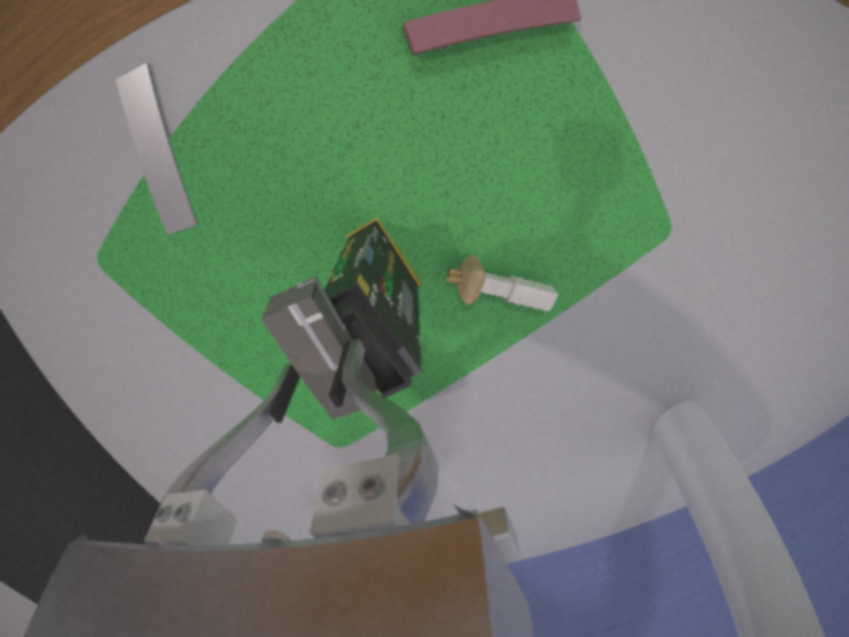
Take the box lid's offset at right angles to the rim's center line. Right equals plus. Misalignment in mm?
-18 mm
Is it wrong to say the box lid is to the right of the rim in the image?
Yes
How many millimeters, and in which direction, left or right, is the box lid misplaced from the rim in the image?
18 mm, left
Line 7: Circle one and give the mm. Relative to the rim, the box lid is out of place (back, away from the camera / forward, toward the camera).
Forward, toward the camera, 8 mm
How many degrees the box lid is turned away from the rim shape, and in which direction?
9.1° clockwise
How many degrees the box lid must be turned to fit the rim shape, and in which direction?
9.1° counterclockwise
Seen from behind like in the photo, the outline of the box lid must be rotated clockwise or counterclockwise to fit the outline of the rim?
counterclockwise
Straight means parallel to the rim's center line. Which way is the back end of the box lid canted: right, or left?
It's canted right.
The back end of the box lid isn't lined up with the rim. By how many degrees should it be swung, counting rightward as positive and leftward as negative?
-5.9°
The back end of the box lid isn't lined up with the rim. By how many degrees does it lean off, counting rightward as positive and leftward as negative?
+5.9°
